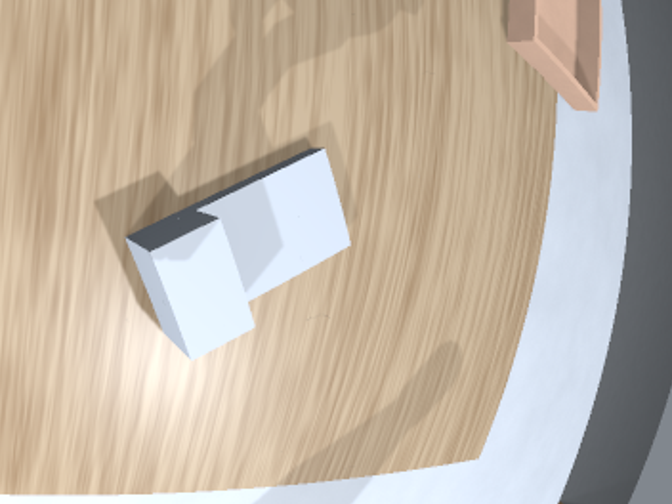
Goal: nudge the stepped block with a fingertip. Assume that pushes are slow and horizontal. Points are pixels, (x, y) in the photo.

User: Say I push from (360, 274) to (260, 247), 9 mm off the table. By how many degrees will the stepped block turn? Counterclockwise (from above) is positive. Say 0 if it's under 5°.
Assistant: 34
